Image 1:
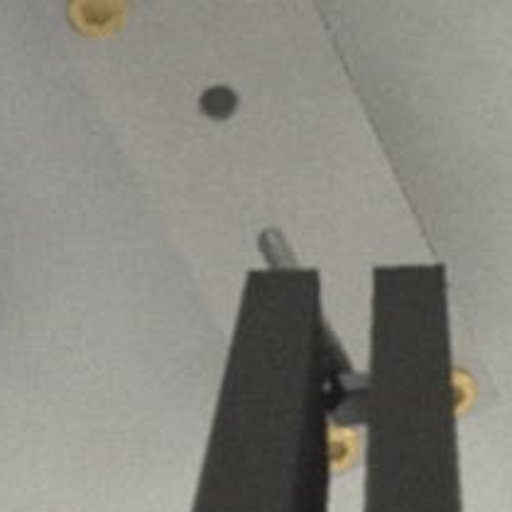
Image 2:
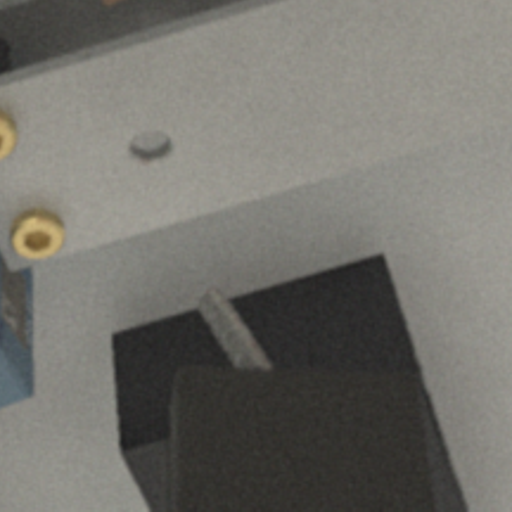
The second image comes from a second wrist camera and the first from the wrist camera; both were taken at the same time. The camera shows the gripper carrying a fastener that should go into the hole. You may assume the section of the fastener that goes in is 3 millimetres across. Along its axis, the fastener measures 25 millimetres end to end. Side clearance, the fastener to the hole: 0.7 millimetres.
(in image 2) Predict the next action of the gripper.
Swing the fastener's back end 15° left and 10° to the far side, pivoting on its tip. Move the fastener 4.3 mm left and 2.2 mm to the far side. Then push it straight in.
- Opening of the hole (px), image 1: (219, 105)
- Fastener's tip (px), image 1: (269, 237)
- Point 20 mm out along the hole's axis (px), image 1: (231, 174)
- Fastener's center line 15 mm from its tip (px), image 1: (318, 334)
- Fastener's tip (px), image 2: (210, 299)
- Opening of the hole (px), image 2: (150, 148)
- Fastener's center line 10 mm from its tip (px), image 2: (246, 355)
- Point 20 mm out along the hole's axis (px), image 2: (165, 267)
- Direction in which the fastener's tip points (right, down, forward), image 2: [-0.33, -0.31, 0.89]
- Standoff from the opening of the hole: 27.8 mm
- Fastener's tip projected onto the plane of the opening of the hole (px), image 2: (183, 129)
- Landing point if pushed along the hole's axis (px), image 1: (246, 132)

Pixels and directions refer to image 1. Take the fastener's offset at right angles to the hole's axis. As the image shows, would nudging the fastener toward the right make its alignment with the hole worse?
Yes

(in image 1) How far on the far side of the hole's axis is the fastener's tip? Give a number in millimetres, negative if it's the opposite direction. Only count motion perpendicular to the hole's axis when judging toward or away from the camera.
4.1

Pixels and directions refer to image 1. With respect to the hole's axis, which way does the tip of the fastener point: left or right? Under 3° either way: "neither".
Left

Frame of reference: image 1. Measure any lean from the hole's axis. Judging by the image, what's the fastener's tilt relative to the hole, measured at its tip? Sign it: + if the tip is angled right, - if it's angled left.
-10°
